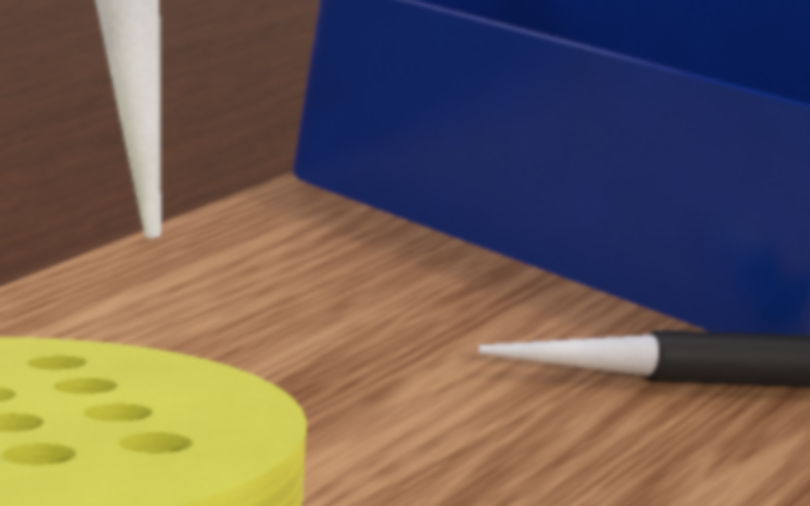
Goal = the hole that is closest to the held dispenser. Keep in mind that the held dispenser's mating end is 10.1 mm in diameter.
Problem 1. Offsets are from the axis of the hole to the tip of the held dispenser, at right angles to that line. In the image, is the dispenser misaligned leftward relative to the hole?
Yes

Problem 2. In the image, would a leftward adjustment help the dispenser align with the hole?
No

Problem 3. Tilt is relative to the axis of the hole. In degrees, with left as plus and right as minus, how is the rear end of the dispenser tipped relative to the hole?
+7°

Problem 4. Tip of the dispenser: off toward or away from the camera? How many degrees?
Away, 8°

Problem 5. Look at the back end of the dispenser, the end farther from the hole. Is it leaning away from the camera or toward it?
Toward it
